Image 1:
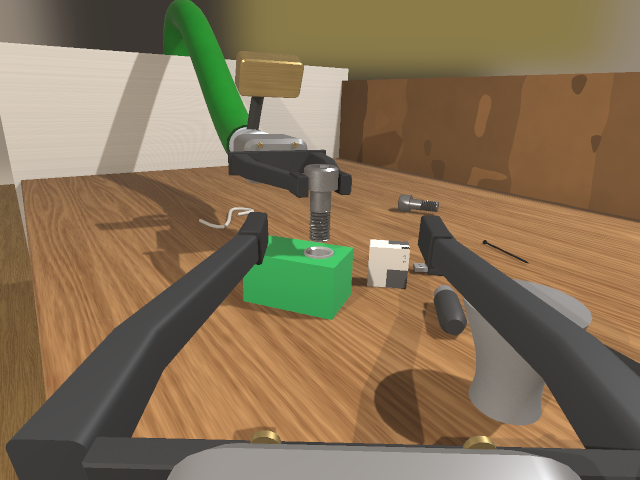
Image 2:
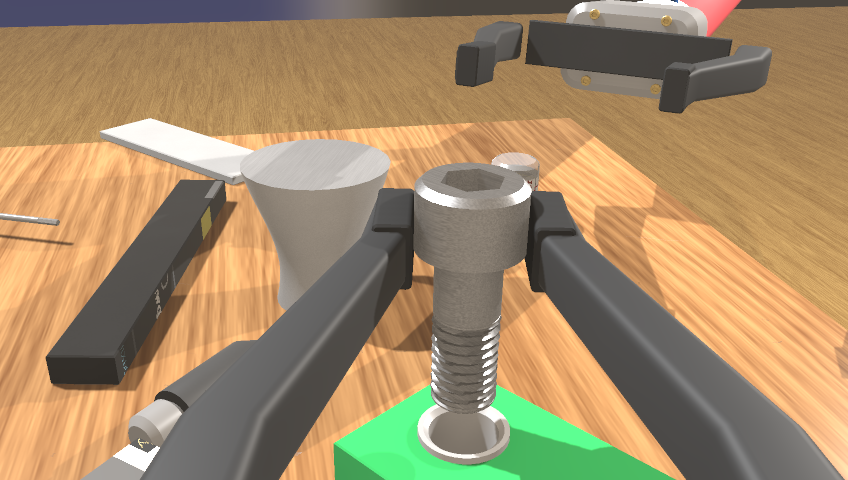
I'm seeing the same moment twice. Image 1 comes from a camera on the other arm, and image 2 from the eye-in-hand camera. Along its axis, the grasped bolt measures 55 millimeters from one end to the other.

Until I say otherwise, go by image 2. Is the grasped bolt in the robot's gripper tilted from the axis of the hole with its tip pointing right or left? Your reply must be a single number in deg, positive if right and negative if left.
0
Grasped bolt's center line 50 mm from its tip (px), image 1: (321,173)
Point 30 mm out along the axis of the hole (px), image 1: (319,213)
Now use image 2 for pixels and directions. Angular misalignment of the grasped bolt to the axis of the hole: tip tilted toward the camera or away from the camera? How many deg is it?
0 deg
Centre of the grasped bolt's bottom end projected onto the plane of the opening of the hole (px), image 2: (461,428)
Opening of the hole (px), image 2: (463,427)
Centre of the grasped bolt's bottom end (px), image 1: (319,239)
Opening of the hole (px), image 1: (318,251)
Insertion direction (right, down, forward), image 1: [-0.02, 0.95, 0.32]
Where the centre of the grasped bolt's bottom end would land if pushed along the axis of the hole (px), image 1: (319,251)
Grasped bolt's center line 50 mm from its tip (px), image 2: (472,201)
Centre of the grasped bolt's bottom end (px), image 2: (462,395)
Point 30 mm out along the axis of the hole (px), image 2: (468,321)
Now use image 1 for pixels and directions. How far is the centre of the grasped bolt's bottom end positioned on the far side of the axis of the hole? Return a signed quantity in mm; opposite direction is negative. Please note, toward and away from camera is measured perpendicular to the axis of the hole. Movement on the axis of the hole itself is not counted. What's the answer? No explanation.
+0.5
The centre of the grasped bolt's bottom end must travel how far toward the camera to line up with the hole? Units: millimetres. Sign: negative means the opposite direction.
+0.5
